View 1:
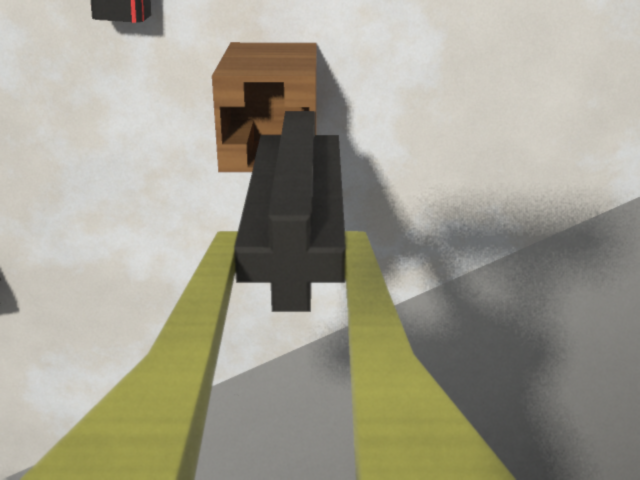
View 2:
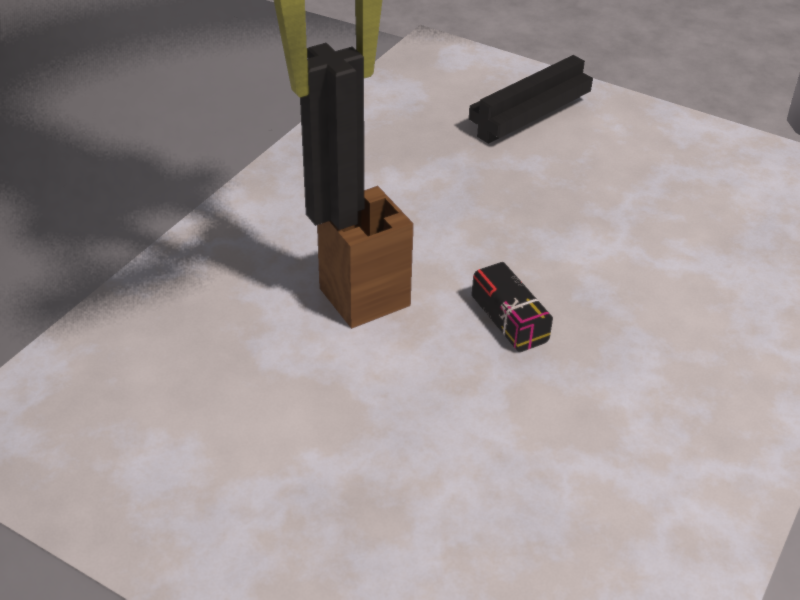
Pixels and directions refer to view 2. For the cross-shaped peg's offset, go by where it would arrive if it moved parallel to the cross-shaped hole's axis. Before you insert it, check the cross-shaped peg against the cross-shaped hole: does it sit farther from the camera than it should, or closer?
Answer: Farther
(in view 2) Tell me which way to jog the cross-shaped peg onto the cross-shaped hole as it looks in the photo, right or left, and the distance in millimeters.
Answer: Right, 13.8 millimeters
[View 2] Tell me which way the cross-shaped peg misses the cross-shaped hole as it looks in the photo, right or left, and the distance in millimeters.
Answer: Left, 13.8 millimeters
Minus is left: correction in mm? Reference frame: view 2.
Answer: 13.8 mm
